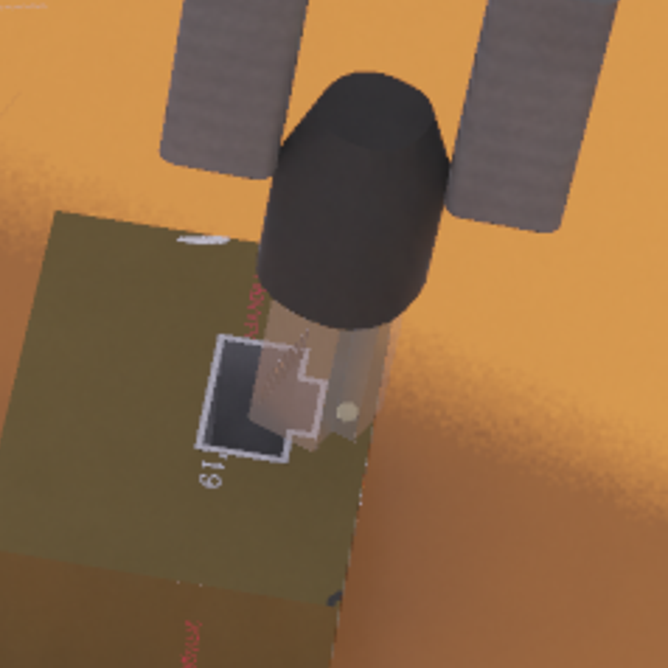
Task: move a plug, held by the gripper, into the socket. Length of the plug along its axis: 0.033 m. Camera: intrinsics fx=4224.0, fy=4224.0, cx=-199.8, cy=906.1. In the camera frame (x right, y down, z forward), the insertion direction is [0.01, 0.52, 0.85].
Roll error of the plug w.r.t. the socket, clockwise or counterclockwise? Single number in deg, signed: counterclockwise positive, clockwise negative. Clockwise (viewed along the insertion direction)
-22
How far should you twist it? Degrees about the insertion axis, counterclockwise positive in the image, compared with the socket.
+22
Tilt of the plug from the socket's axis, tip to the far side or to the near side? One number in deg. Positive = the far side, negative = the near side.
-8
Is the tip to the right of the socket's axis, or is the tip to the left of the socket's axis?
Right
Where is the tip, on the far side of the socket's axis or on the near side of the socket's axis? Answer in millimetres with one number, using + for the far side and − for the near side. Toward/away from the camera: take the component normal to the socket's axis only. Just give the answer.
-5.6
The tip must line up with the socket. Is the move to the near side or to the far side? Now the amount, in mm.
5.6 mm to the far side
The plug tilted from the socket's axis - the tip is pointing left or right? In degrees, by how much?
3° left
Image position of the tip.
[313, 400]
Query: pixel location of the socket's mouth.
[252, 398]
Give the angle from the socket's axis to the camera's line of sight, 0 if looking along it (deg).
38
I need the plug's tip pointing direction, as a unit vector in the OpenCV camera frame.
[-0.06, 0.63, 0.78]
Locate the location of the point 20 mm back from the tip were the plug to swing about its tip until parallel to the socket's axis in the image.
[335, 252]
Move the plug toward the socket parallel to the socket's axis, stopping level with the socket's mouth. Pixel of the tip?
[304, 455]
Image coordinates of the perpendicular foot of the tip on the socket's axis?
[259, 343]
